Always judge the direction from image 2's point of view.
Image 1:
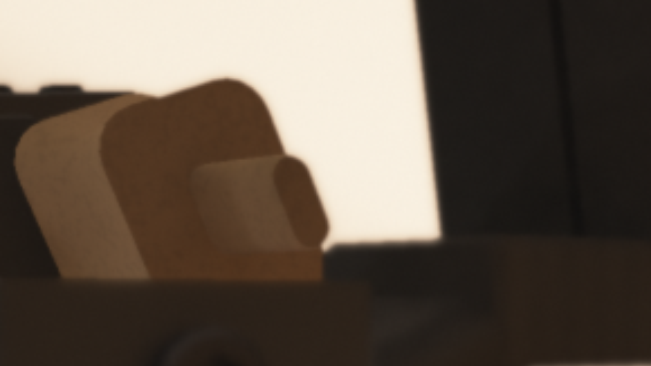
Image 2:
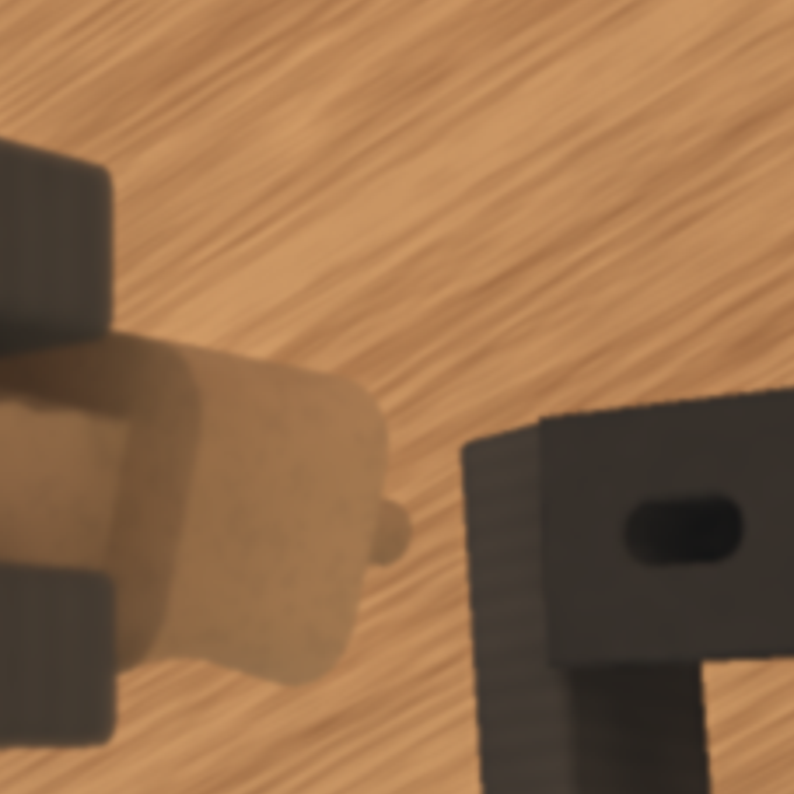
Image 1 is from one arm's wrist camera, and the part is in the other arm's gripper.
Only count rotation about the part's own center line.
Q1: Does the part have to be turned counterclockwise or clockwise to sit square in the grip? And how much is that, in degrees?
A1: 15.5° counterclockwise
